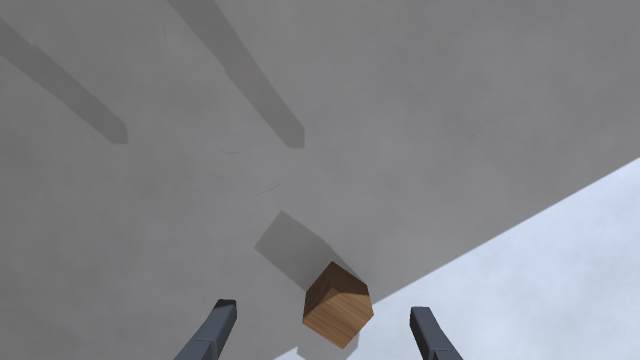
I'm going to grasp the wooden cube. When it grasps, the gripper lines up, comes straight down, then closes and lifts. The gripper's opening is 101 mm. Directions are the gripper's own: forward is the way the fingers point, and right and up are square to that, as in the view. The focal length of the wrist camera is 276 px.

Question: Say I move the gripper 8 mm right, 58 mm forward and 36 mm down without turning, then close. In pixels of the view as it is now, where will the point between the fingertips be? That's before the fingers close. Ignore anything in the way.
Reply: (333, 303)

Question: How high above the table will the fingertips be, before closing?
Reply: 15 mm

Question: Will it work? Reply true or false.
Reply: true

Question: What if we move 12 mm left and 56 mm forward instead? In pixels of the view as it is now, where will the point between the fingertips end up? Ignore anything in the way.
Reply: (308, 263)

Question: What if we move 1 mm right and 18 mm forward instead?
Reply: (324, 293)

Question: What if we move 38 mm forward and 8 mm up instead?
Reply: (324, 266)

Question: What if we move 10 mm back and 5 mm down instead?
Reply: (322, 332)

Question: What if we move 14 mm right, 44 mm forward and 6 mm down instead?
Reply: (342, 280)

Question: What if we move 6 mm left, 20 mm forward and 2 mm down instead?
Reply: (314, 294)

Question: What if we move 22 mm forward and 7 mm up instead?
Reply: (323, 280)

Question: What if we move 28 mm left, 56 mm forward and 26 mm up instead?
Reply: (288, 231)
